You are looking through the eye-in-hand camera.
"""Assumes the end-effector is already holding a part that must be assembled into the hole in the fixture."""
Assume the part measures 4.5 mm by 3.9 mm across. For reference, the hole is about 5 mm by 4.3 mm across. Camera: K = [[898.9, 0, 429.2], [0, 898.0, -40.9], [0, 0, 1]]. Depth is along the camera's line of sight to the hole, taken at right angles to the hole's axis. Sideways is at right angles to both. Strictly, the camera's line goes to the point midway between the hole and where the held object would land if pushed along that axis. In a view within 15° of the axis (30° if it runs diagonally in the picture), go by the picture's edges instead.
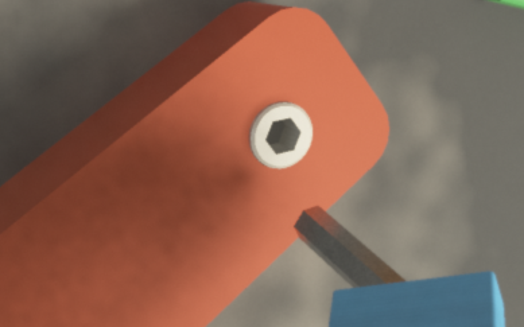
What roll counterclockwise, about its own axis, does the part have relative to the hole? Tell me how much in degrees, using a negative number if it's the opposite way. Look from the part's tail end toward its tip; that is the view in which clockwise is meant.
-4

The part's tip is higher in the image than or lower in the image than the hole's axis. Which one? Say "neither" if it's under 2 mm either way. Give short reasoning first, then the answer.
Tip at [307, 220], hole at [283, 136]
Gap along the axis ≈ 7.6 mm
Pushed straight in, it lands at [283, 205]
Its miss has a component of 61.3 px down in the image
Scale that way ≈ 8.08 px/mm
Offset = 61.3 / 8.08 = 7.6 mm
Answer: Lower

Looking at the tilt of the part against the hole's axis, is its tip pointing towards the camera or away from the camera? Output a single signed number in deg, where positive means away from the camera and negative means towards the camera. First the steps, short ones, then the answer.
Tip at [307, 220]
10 mm back along its center line: [358, 265]
If it were straight, that would be at [344, 243]
The difference has a component of 26.9 px away from the camera
At about 7.52 px/mm, that's 26.9 / 7.52 = 3.6 mm
Its tail end leans asin(3.6 / 10) = 21° that way, so its tip points towards the camera
Answer: -21

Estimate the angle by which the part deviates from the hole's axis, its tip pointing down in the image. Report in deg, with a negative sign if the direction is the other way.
-9
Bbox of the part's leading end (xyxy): [292, 204, 321, 235]
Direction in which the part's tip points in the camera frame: [-0.67, -0.33, 0.66]
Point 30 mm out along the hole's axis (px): [399, 188]
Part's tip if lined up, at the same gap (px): [307, 146]
